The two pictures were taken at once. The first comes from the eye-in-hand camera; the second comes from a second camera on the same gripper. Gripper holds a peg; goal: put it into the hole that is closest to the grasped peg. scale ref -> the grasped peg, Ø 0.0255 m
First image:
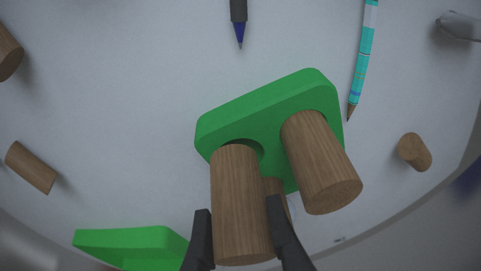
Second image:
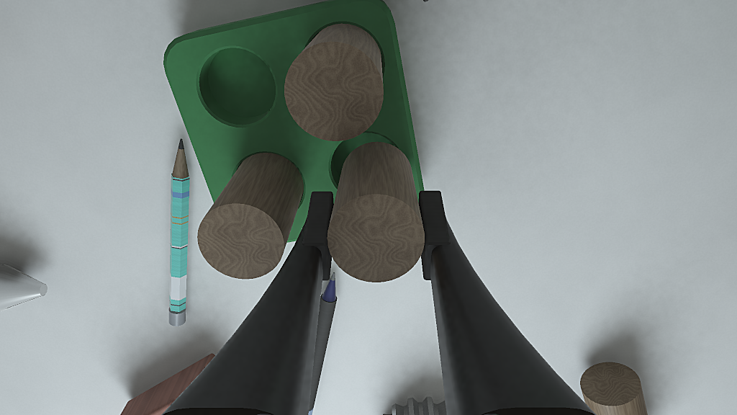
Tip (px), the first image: [233, 160]
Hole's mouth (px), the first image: [240, 157]
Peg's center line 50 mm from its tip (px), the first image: [245, 254]
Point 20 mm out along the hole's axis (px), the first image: [244, 186]
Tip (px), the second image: [376, 176]
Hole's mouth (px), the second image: [366, 168]
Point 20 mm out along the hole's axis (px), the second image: [365, 189]
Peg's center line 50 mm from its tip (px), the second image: [375, 235]
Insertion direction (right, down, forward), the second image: [0.01, -0.43, 0.90]
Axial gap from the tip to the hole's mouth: 3.1 mm
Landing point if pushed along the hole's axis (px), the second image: [376, 173]
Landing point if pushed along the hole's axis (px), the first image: [233, 156]

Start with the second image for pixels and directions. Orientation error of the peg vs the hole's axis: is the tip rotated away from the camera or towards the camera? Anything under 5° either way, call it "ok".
ok

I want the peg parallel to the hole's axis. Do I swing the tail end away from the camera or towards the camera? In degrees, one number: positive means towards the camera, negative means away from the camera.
-4

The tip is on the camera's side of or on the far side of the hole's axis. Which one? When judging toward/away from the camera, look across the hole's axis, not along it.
Far side

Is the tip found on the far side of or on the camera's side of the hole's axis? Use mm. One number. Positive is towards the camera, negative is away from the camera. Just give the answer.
-2.0

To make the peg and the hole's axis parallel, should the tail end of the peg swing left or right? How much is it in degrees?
0°

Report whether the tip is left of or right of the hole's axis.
Right

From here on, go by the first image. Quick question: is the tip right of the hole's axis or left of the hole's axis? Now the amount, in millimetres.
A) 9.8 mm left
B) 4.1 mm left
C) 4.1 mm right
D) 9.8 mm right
B

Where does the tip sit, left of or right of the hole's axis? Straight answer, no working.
Left

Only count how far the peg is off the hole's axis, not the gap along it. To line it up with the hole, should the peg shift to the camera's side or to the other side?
the other side

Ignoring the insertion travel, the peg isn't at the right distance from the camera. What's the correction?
Move it farther from the camera.
